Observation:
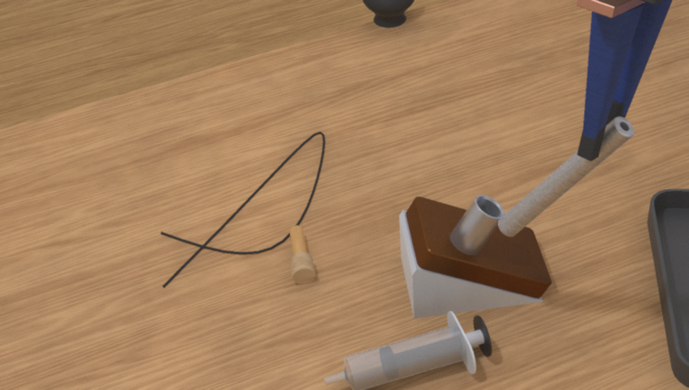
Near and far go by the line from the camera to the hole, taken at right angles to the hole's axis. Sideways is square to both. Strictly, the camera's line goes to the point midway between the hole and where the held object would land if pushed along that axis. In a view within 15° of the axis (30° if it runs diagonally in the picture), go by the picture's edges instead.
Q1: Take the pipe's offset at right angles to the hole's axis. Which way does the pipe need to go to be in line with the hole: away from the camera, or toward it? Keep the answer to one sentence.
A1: It needs to go away from the camera.
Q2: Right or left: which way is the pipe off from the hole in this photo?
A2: It's off to the right.
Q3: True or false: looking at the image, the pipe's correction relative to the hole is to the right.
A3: False
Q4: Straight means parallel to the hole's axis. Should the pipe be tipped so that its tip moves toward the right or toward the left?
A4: Its tip should move toward the right.
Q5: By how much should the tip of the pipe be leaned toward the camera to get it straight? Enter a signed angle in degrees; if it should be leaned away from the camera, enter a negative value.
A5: 12°
